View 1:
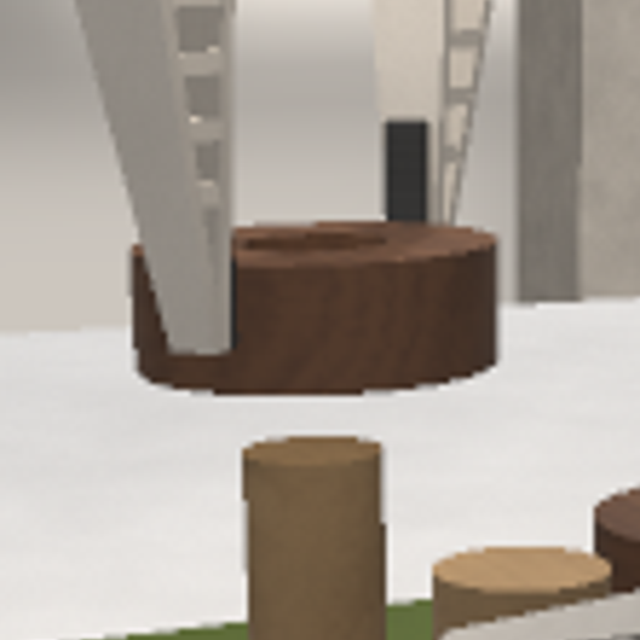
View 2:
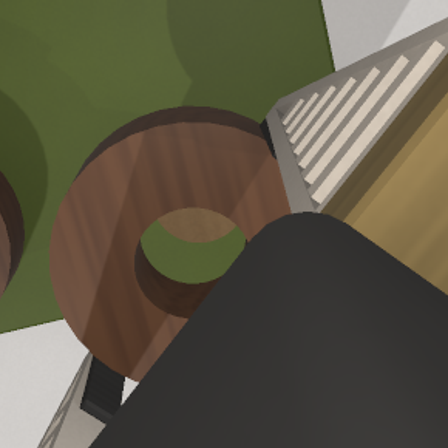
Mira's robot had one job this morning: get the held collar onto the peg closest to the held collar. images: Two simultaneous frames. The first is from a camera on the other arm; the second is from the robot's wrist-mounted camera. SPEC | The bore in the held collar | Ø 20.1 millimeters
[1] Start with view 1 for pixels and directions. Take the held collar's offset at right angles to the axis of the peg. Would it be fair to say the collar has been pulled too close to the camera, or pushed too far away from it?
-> pushed

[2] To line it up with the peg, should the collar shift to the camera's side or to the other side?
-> the camera's side

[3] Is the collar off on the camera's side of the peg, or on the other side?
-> the other side

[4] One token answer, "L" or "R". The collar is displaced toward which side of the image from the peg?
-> R

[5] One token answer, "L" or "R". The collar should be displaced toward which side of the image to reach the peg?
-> L
